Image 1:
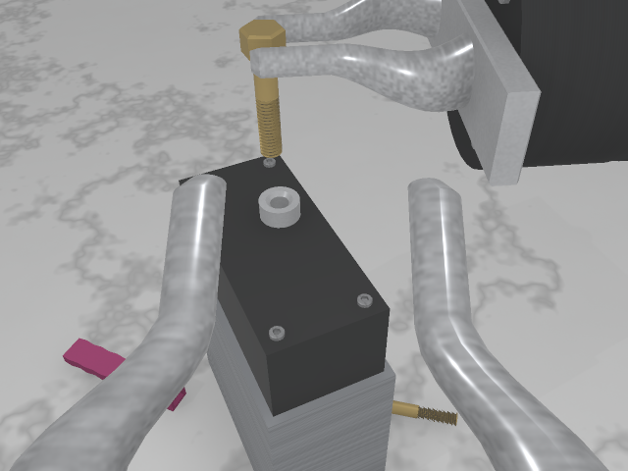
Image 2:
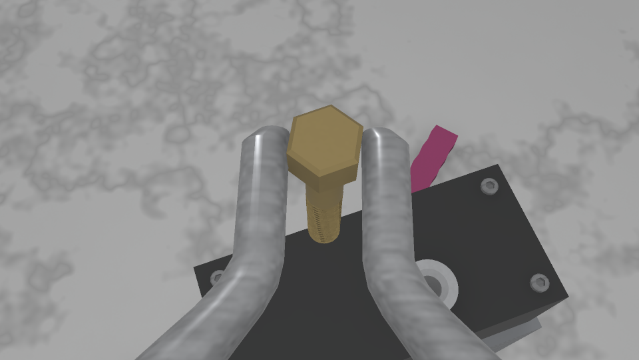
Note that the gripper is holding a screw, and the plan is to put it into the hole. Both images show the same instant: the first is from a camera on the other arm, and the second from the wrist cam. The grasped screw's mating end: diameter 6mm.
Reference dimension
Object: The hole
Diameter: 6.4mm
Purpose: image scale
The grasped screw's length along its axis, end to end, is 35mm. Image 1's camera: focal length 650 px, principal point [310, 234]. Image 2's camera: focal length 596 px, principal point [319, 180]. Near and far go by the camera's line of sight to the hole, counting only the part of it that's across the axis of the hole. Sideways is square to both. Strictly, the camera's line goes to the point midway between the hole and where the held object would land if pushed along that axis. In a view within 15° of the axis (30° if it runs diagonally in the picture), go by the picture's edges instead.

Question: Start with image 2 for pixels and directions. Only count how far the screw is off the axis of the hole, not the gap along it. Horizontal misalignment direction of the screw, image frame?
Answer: left
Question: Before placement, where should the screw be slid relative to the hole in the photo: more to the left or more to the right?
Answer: It should be slid more to the right.
